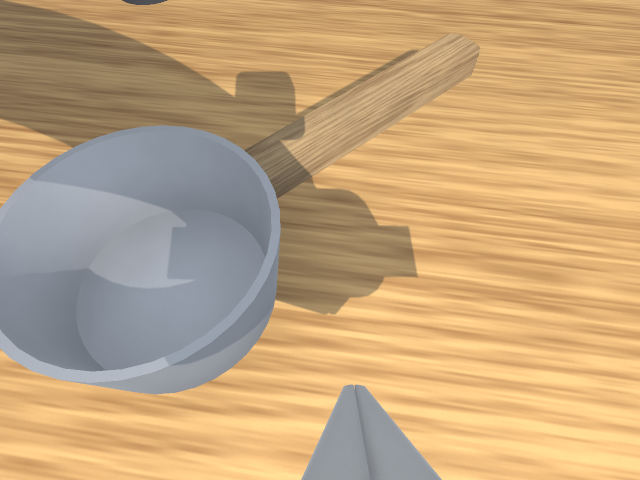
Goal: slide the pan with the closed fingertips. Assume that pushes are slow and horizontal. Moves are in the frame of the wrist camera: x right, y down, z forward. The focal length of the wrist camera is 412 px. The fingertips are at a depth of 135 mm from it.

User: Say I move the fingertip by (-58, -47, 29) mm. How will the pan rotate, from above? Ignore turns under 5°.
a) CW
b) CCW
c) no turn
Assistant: c

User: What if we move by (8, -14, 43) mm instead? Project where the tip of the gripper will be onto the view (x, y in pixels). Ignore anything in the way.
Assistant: (364, 321)

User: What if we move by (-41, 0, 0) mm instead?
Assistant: (229, 390)

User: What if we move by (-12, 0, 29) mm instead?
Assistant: (318, 363)
